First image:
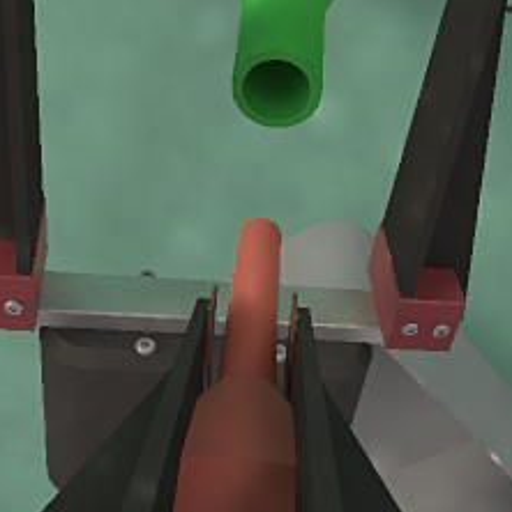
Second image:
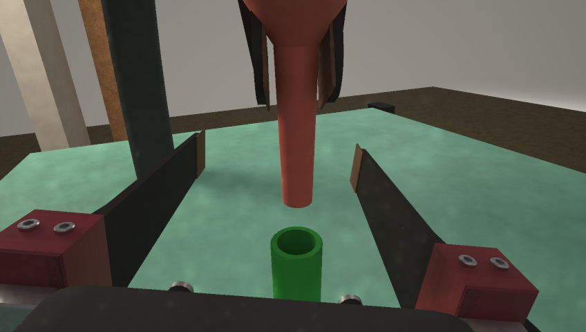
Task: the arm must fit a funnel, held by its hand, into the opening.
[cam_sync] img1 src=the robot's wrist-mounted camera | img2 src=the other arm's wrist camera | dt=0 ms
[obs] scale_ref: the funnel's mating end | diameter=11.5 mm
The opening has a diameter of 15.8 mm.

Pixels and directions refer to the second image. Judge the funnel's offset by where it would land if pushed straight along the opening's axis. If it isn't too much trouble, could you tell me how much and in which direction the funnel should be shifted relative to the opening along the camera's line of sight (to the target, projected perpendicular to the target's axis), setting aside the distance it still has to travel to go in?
17.1 mm away from the camera
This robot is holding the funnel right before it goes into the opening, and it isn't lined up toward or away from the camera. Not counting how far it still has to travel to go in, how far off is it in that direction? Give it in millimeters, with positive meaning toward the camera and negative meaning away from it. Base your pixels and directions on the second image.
+17.1 mm
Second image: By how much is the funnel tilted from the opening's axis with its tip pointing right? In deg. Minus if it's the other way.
0
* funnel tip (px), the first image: (260, 233)
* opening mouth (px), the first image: (276, 90)
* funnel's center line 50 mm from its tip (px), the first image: (244, 410)
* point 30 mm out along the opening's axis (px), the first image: (269, 171)
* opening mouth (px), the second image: (296, 241)
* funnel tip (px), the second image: (297, 200)
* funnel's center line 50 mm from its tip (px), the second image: (295, 25)
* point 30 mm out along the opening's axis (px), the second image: (295, 175)
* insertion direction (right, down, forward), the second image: [0.01, 0.90, 0.44]
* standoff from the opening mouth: 30.2 mm
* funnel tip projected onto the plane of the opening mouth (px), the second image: (298, 273)
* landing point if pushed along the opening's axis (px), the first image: (268, 151)
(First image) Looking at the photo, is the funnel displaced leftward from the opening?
Yes
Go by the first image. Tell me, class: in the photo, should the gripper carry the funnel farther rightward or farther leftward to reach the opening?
It should carry it farther rightward.
